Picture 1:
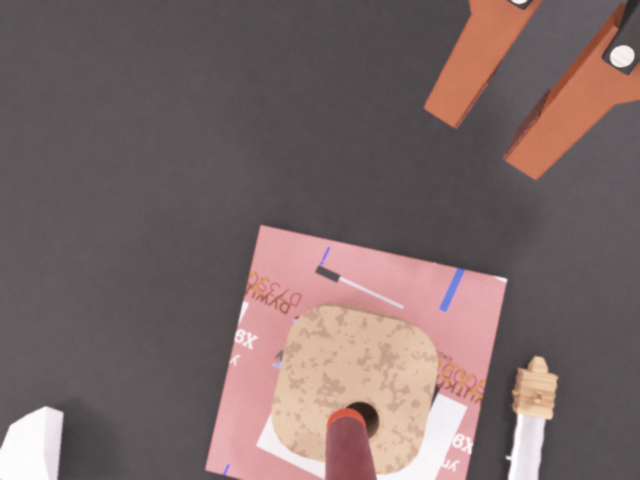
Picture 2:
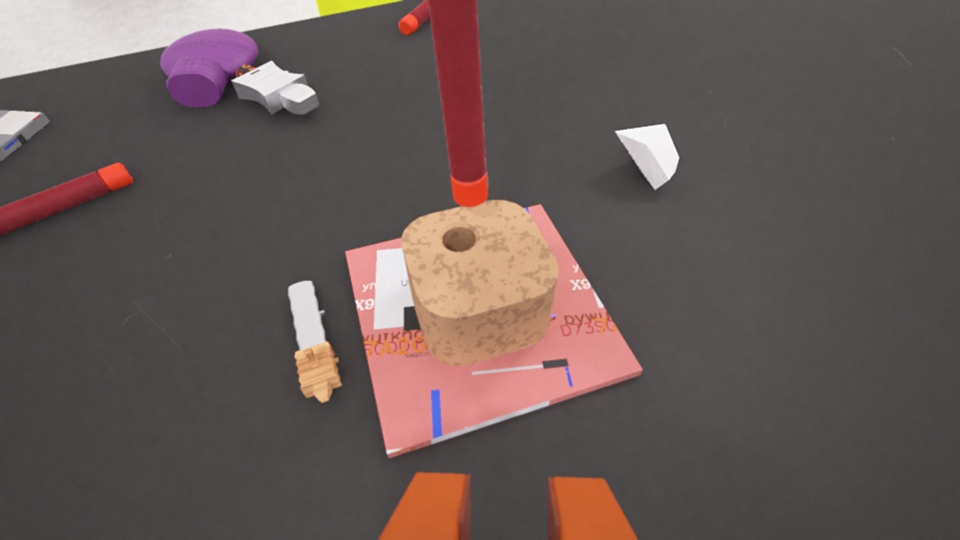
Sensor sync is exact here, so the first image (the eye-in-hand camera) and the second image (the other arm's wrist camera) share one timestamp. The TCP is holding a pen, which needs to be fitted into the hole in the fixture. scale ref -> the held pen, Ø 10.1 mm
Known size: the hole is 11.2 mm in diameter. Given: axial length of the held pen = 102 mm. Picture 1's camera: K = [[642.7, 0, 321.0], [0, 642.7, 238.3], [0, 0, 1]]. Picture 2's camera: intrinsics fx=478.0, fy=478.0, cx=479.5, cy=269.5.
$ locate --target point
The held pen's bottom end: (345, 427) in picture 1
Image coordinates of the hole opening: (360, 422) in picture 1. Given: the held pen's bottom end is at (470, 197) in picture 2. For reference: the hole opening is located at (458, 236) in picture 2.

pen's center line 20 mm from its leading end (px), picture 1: (347, 447)
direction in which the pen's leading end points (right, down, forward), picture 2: [0.05, 0.63, 0.78]

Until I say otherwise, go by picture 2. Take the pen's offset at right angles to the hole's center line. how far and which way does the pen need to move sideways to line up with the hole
4 mm left

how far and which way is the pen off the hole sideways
4 mm right

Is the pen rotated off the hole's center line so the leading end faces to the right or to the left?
right

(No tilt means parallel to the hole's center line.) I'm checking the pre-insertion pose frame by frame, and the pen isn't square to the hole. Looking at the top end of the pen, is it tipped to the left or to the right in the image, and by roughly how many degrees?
To the left, about 2°
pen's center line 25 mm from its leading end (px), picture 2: (464, 124)
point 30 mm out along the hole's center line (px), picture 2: (453, 160)
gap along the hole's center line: 17 mm
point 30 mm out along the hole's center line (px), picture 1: (359, 450)
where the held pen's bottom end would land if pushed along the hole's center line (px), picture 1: (347, 413)

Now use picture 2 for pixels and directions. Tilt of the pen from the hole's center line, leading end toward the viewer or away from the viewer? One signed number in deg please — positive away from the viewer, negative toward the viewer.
1
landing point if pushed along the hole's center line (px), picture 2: (472, 237)

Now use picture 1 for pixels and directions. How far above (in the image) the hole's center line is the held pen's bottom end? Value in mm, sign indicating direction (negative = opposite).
2

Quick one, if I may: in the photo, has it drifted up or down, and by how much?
Up, 2 mm

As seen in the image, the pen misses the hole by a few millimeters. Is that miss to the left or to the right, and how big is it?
To the left, 4 mm
